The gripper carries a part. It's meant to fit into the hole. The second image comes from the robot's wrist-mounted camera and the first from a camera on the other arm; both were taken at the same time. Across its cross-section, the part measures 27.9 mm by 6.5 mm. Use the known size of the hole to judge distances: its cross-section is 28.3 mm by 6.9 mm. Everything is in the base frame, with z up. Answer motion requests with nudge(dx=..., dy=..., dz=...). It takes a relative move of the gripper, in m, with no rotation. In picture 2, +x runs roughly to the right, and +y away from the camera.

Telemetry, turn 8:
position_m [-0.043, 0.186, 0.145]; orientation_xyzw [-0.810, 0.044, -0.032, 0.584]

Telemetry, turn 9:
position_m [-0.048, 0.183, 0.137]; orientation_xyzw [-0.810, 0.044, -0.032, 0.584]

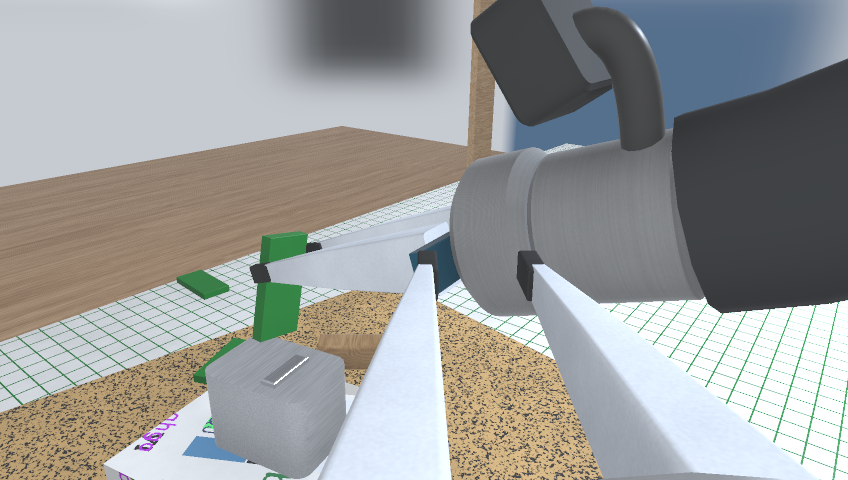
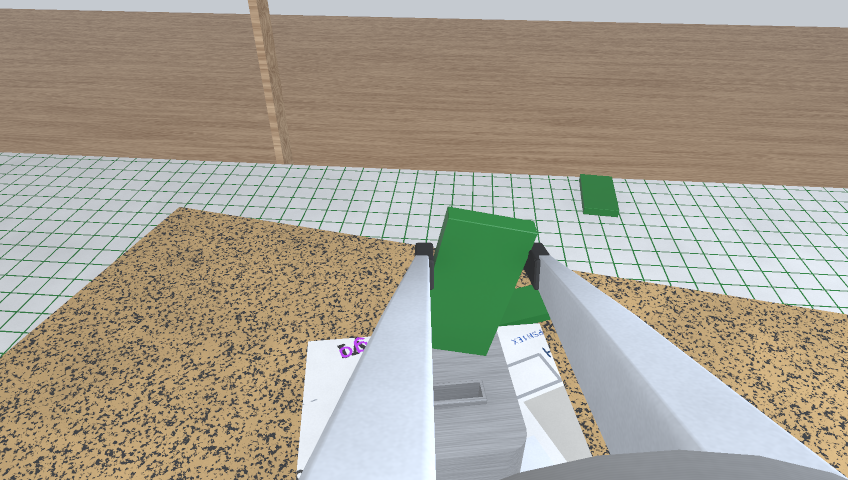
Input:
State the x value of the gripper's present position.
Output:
-0.048

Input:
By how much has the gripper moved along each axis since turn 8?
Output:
[-0.005, -0.003, -0.008]

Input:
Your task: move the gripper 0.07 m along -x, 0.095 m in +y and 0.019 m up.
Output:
nudge(dx=-0.070, dy=0.095, dz=0.019)

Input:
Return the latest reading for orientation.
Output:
[-0.810, 0.044, -0.032, 0.584]
